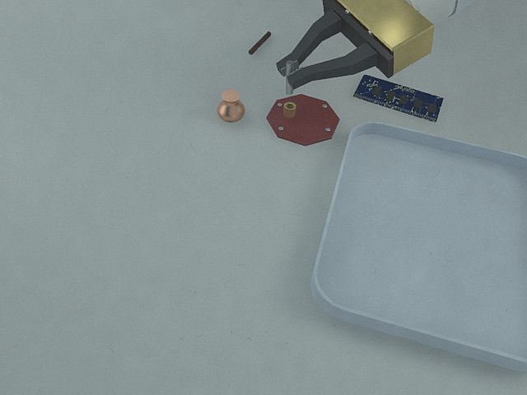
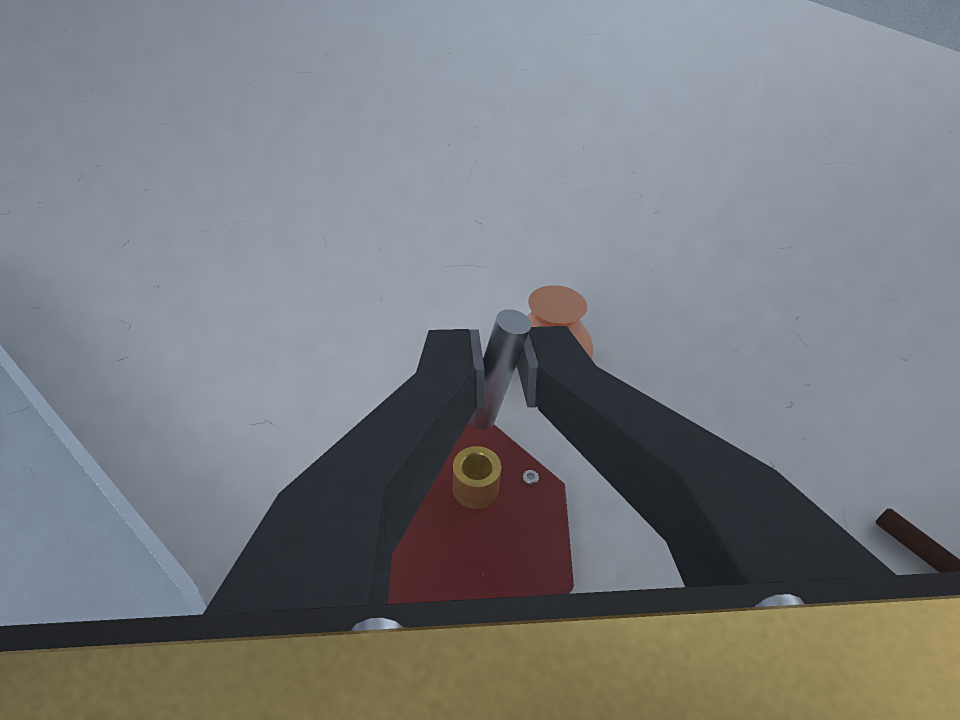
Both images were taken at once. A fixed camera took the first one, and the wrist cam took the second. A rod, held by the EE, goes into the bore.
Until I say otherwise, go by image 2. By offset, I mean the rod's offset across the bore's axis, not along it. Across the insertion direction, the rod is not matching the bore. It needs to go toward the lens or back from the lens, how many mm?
Toward the lens, 2.0 mm.
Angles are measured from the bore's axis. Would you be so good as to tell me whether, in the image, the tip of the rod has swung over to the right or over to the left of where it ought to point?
It has swung 10° over to the left.
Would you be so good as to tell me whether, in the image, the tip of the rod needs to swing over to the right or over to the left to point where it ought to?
It needs to swing 10° over to the right.
